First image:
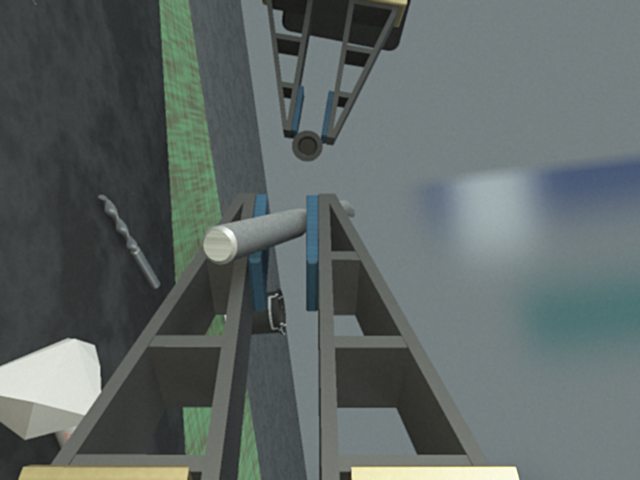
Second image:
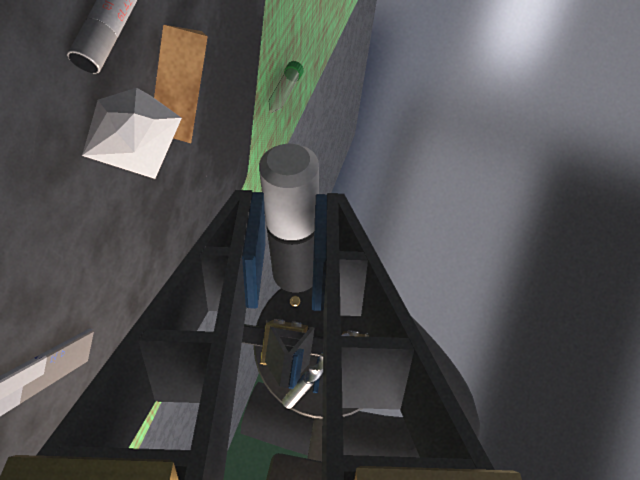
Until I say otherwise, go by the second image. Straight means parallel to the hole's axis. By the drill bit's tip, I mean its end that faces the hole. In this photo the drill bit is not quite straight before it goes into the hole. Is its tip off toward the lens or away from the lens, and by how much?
Toward the lens, 2°
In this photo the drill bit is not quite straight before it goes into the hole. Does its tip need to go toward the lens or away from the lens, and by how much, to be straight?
Away from the lens, 2°
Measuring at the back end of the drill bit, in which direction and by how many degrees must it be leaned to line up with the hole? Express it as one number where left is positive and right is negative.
-18°
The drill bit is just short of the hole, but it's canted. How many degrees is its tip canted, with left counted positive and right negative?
-18°
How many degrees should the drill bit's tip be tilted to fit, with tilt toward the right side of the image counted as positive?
-18°
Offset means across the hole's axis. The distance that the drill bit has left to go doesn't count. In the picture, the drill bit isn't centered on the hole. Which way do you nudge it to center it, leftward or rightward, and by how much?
Leftward, 12.0 mm
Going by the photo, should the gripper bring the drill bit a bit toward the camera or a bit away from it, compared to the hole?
A bit toward the camera, 12.9 mm.
